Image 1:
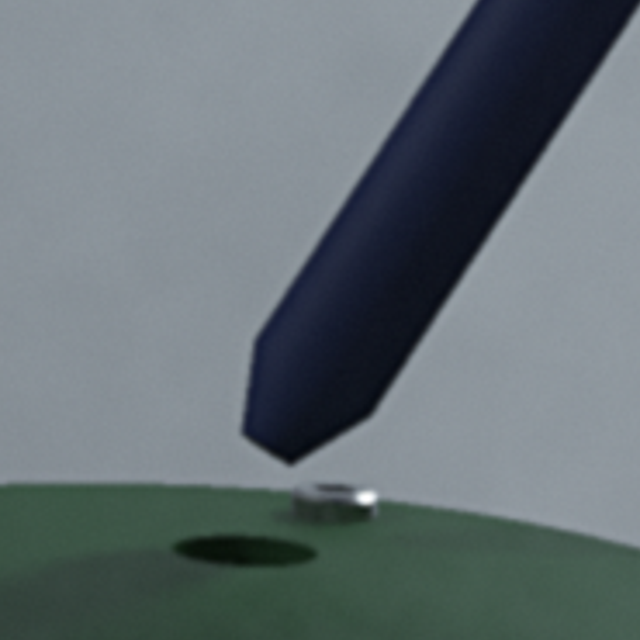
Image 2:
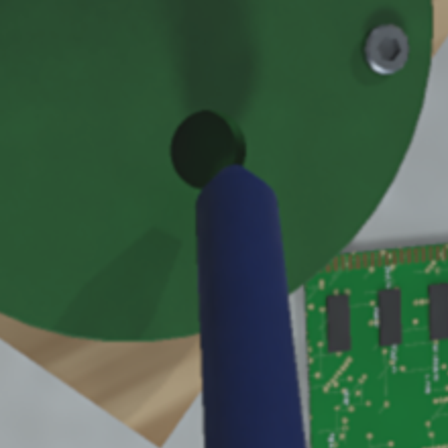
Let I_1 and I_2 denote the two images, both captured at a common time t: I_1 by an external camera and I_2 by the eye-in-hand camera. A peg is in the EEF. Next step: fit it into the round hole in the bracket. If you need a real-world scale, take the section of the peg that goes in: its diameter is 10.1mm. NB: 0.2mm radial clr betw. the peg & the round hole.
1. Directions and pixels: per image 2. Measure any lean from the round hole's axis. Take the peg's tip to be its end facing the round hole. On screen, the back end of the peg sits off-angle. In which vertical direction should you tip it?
Up
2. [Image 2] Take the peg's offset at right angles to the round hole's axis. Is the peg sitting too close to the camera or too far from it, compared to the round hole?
Too far
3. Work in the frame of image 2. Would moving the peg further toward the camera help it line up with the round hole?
Yes
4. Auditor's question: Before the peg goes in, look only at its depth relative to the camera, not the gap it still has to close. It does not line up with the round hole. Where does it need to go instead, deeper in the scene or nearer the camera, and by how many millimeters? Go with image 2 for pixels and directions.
Nearer the camera, 1.7 mm
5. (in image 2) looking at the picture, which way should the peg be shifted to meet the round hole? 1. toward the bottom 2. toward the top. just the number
2
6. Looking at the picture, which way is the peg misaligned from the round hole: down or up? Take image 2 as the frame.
Down
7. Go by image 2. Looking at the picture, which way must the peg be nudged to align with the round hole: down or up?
Up
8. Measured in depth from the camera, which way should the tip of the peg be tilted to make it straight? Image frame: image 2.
Toward the camera
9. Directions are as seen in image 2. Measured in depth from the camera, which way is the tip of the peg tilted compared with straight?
Away from the camera
